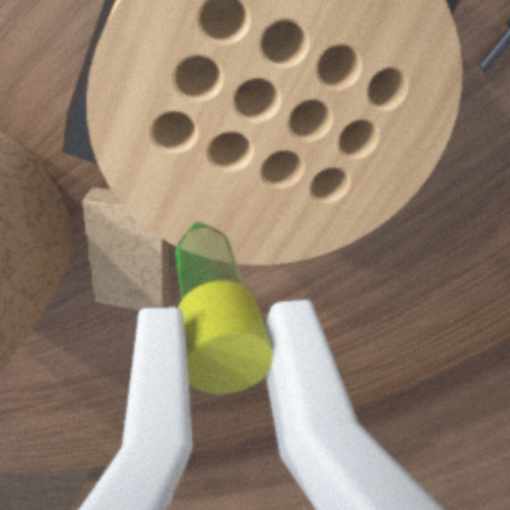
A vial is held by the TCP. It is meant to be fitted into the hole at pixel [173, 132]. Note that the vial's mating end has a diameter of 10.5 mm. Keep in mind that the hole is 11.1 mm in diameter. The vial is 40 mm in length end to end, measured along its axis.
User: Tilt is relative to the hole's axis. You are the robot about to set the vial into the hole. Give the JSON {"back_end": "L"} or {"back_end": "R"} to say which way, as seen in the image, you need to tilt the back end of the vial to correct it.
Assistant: {"back_end": "L"}
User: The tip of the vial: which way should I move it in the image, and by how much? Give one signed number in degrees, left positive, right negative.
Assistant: -4°
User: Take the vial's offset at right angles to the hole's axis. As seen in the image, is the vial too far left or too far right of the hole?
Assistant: Too far right
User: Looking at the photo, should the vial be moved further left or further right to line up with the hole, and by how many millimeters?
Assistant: Further left, 4.5 mm
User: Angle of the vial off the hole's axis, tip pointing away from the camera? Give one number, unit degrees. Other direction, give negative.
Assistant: 10
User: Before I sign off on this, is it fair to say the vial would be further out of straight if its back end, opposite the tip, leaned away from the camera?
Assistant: No
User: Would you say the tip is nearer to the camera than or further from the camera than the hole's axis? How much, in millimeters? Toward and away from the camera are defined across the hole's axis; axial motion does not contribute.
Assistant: Further, 5.4 mm
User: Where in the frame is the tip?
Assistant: (197, 226)
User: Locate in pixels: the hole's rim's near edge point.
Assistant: (172, 113)
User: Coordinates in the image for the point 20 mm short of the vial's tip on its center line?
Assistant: (210, 284)
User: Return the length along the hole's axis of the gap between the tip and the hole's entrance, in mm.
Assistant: 31.3 mm
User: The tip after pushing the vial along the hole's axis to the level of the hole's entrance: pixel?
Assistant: (192, 149)
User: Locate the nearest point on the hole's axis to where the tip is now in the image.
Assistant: (174, 207)
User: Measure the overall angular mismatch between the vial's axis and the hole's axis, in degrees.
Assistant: 11°
